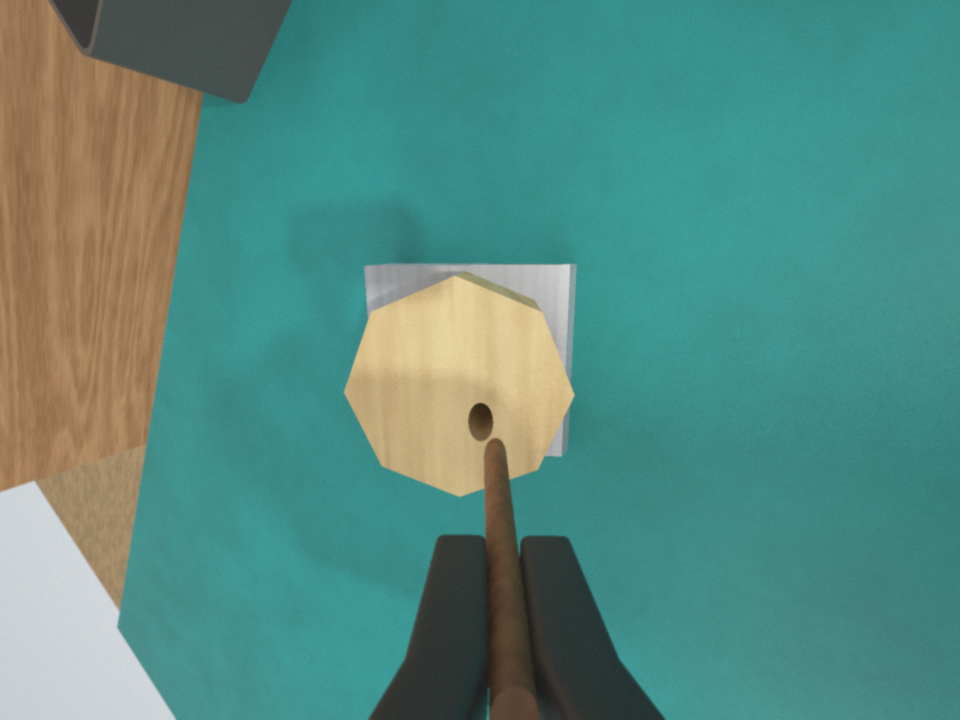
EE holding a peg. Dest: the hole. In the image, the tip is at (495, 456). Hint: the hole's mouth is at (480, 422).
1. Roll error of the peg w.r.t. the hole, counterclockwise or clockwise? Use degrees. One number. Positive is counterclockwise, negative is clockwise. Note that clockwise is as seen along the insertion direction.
-1

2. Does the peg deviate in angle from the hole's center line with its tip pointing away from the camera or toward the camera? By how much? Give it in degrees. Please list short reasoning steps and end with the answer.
Tip at (495, 456)
50 mm back along its center line: (507, 624)
If it were straight, that would be at (487, 612)
The difference has a component of 10.6 px away from the camera
At about 5.42 px/mm, that's 10.6 / 5.42 = 2.0 mm
Its back end leans asin(2.0 / 50) = 2° that way, so its tip points toward the camera
Final answer: toward, 2°

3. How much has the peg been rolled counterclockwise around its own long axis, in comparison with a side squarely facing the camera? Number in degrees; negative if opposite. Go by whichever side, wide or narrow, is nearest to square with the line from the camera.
-5

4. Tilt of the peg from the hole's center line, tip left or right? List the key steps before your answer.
Tip at (495, 456)
50 mm back along its center line: (507, 624)
If it were straight, that would be at (487, 612)
The difference has a component of 21.4 px right
At about 6.66 px/mm, that's 21.4 / 6.66 = 3.2 mm
Its back end leans asin(3.2 / 50) = 4° that way, so its tip points left
Final answer: left

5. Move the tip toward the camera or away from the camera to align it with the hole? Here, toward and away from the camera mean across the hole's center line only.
toward

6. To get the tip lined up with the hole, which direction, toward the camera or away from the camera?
toward
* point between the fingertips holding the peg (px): (502, 565)
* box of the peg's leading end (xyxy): [483, 438, 506, 474]
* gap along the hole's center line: 15.9 mm
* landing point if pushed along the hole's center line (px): (496, 432)
